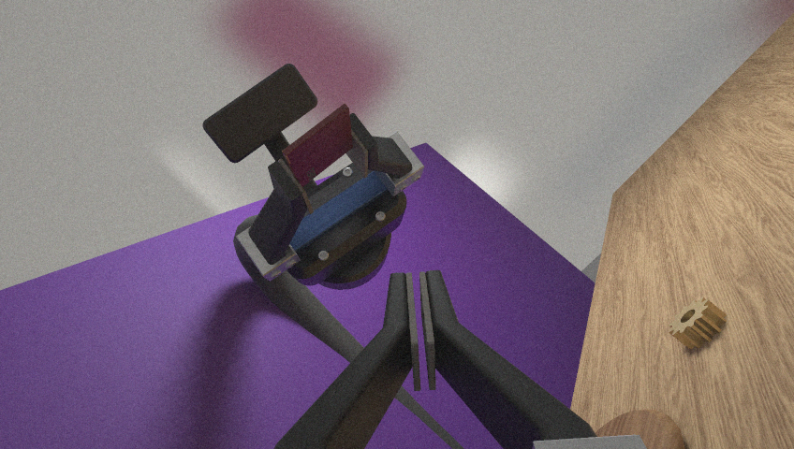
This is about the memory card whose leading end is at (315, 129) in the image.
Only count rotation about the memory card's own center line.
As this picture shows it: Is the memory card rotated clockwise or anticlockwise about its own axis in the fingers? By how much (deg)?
5° anticlockwise
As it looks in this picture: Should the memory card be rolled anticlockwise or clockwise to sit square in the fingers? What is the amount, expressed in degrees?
5° clockwise
